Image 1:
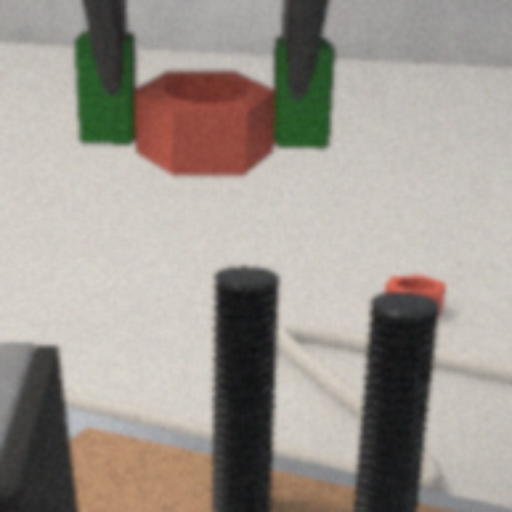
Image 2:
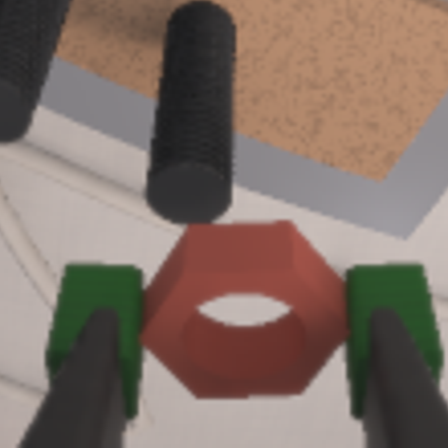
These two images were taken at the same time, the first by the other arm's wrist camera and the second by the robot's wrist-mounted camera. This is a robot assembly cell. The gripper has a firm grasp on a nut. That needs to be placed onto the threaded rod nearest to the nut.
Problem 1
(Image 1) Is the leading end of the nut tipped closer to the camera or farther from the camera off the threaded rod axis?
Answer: farther

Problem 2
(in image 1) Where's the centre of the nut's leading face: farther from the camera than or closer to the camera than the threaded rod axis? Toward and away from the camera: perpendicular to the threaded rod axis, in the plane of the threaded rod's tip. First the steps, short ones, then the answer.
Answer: Image 1: leading end at [205, 154], threaded rod at [246, 275]
Image 2: leading end at [244, 285], threaded rod at [188, 197]
Let g be the gap along the axis, d the offset away from image 1's camera, and s the offset to the right in image 1
s ≈ -7.2 mm
In image 1 it looks 18.9 mm out along the axis: 0.95 g + 0.31 d + 0.01 s = 18.9
In image 2 it looks 10.4 mm out along the axis: 0.65 g + 0.76 d + 0.04 s = 10.4
Solving: g = 21.3 mm, d = -4.2 mm
So: closer

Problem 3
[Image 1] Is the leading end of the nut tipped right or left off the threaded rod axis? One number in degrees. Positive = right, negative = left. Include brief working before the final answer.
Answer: Leading end at [205, 154]
10 mm back along its center line: [205, 91]
If it were straight, that would be at [205, 88]
The difference has a component of 0.3 px right
At about 6.44 px/mm, that's 0.3 / 6.44 = 0.0 mm
Its back end leans asin(0.0 / 10) = 0° that way
So: 0
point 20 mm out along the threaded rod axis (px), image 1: [249, 158]
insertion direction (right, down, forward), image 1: [-0.03, 0.87, 0.49]
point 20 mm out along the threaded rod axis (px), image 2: [180, 299]
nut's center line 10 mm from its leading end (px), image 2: [244, 337]
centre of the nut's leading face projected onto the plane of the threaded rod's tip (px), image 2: [244, 176]
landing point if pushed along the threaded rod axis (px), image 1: [204, 282]

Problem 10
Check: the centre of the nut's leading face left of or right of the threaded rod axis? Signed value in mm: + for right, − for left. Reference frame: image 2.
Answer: 7.2

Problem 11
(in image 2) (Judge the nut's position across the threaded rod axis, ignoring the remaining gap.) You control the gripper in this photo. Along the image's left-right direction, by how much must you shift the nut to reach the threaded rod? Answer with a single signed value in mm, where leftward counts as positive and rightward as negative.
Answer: +7.2 mm
